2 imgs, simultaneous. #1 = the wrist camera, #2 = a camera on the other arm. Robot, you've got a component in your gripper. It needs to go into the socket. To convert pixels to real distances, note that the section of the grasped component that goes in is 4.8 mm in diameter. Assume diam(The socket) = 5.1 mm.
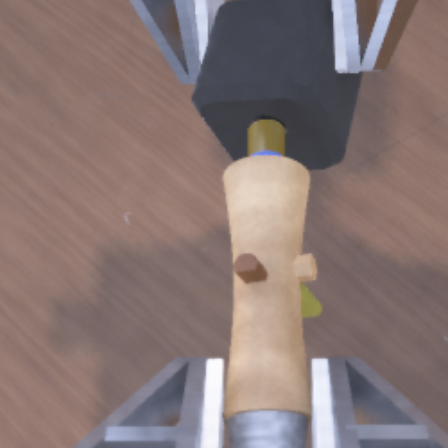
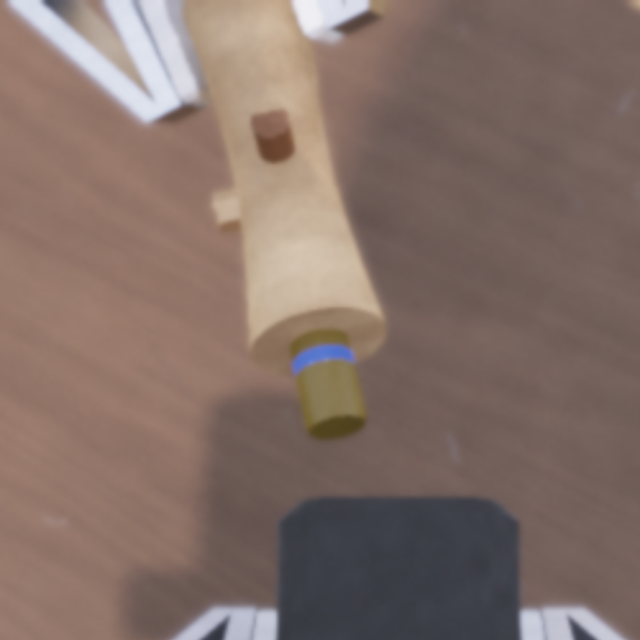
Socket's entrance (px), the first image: (268, 127)
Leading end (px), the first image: (266, 129)
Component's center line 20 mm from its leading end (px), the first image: (267, 271)
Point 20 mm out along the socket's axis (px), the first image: (236, 254)
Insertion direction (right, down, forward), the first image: [0.21, -0.94, 0.27]
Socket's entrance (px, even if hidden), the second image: (384, 514)
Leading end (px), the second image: (337, 428)
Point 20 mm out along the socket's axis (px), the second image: (385, 284)
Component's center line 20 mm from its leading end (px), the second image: (288, 201)
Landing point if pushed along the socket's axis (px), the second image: (336, 494)
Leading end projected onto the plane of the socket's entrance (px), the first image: (275, 95)
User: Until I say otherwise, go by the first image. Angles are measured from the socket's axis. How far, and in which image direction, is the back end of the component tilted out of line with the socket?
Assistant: 12.6° to the right
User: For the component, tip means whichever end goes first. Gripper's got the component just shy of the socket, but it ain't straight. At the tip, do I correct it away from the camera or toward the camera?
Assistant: Toward
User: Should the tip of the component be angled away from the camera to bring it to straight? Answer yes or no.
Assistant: no
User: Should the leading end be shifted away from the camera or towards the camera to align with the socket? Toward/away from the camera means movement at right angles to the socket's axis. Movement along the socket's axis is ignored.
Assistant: Away
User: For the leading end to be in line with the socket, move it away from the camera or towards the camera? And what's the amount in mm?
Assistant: 7.4 mm away
